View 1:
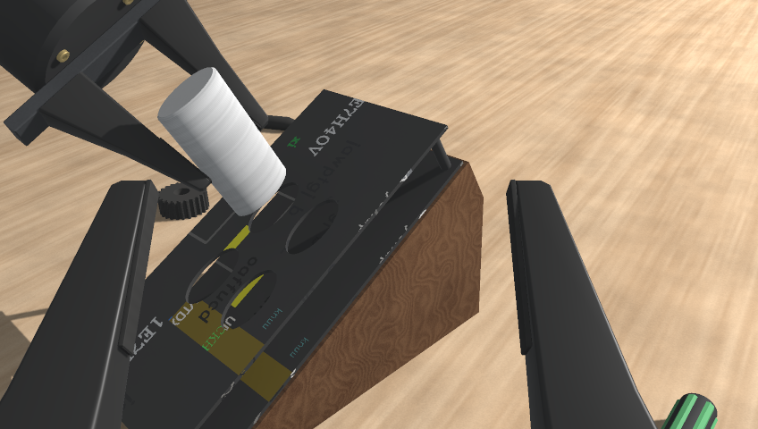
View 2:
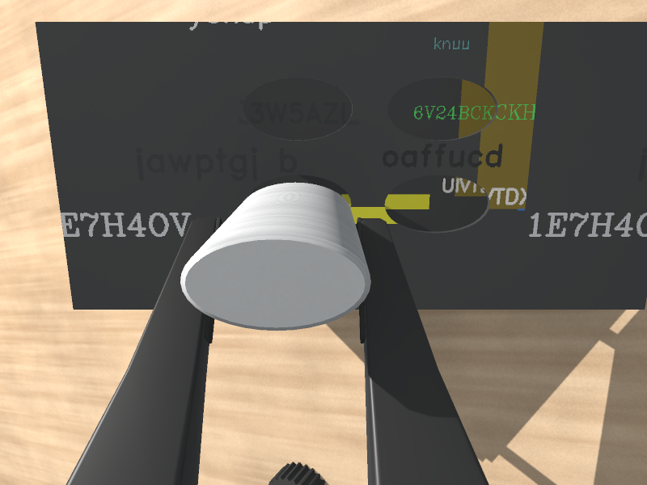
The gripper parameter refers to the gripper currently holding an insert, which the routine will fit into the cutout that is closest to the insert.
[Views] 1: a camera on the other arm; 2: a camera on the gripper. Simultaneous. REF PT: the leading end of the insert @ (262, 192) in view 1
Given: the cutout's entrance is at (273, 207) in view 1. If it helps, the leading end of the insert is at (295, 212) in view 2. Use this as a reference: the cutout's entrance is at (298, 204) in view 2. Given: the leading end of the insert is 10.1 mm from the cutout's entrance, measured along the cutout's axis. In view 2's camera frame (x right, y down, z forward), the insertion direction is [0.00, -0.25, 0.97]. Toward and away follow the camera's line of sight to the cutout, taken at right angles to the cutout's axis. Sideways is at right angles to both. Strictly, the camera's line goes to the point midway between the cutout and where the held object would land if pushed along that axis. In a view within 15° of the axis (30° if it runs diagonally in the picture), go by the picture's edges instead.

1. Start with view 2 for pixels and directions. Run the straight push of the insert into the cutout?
Yes. It's lined up and straight, so slide it straight in.
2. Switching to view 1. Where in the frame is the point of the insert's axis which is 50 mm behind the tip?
(198, 107)
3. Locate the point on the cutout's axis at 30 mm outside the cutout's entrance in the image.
(238, 161)
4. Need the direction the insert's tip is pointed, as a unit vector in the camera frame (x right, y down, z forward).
[0.37, 0.61, 0.70]
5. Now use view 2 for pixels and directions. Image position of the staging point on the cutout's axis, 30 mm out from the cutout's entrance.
(292, 227)
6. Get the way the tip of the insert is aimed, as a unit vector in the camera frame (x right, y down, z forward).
[0.00, -0.25, 0.97]
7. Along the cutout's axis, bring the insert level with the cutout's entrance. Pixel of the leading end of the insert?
(297, 205)
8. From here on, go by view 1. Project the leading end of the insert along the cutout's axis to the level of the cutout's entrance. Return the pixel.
(273, 206)
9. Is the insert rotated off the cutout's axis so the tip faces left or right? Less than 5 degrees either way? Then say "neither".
neither
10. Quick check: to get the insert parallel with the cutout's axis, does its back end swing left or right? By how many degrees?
0 degrees
